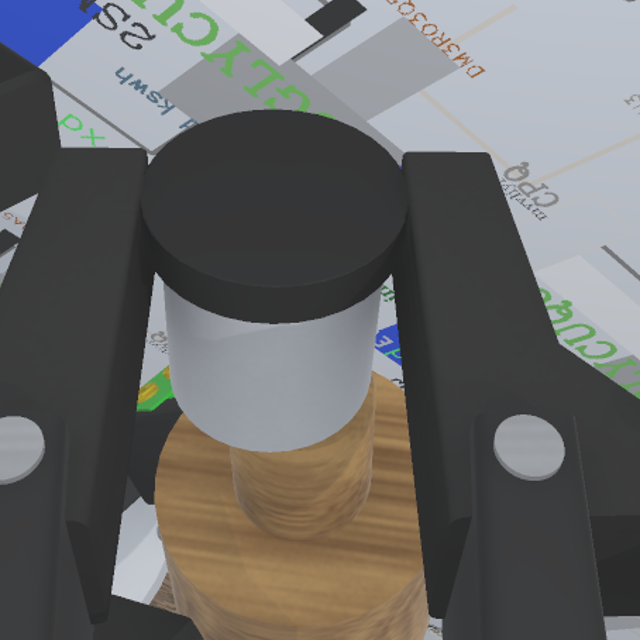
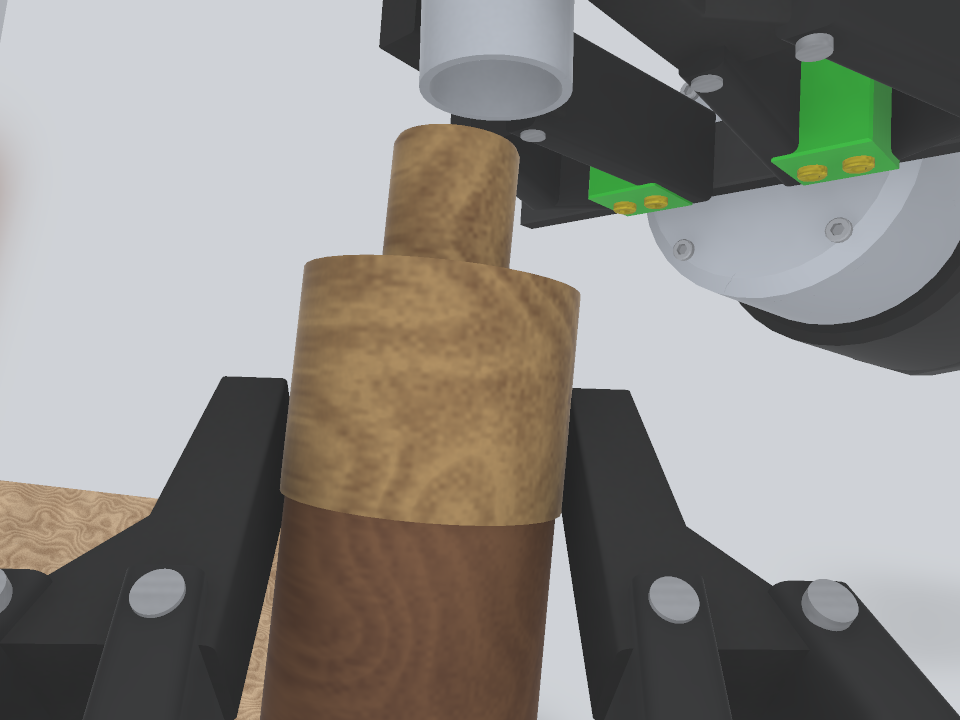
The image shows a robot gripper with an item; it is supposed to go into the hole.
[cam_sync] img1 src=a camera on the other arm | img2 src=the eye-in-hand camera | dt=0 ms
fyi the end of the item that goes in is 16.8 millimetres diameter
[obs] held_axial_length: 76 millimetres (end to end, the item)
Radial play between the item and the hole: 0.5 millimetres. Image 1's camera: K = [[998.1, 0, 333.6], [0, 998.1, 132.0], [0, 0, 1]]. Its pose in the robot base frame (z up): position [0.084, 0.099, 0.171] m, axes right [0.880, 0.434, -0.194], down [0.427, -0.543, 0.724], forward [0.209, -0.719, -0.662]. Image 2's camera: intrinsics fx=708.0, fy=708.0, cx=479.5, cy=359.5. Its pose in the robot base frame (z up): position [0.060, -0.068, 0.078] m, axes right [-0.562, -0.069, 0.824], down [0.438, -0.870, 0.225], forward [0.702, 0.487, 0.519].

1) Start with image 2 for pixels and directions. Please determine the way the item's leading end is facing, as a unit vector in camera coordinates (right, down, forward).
[0.10, -0.99, 0.05]
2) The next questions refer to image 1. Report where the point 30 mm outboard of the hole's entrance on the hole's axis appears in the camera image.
(267,526)
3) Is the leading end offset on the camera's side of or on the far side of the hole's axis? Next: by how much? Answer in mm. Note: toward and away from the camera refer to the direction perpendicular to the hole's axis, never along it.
far side, 3.7 mm
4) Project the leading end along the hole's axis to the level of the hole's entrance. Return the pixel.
(303,338)
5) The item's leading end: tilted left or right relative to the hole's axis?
left
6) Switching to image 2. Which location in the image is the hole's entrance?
(495,91)
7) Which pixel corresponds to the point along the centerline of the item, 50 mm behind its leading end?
(419,525)
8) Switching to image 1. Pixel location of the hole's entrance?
(271,365)
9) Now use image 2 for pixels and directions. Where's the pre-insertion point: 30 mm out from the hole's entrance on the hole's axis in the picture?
(490,313)
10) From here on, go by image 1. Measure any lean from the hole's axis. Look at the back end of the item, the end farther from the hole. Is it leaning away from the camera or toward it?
Away
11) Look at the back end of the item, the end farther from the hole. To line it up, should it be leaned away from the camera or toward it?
Toward it
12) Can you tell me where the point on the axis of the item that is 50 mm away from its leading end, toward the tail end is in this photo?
(305,592)
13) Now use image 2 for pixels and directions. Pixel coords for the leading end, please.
(457,147)
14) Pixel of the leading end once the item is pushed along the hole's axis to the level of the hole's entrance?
(459,89)
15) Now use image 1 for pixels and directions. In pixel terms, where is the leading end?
(300,386)
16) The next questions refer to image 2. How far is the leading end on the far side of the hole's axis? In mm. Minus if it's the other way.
-0.2
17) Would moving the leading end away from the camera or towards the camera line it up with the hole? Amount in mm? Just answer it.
away, 0.2 mm
